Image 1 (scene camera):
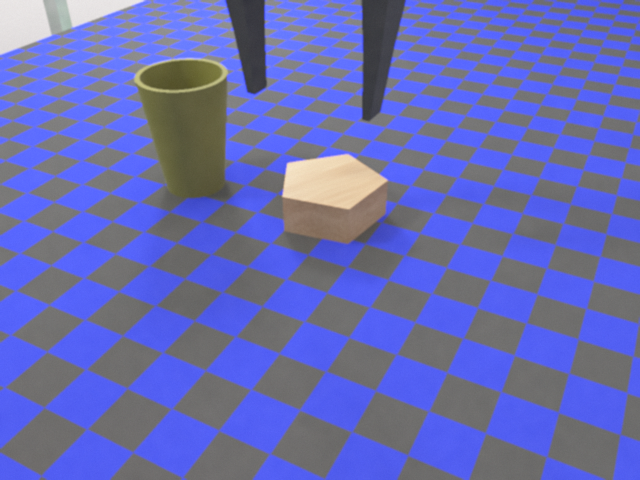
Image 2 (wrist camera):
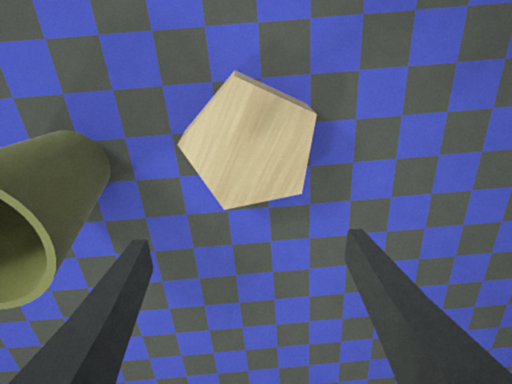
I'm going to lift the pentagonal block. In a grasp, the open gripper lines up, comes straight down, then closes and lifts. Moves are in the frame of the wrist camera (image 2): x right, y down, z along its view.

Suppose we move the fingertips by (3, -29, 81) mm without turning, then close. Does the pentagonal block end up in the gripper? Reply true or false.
true

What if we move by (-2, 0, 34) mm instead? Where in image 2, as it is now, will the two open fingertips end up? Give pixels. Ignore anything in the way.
(169, 240) and (323, 233)

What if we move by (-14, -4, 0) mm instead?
(114, 244) and (309, 234)
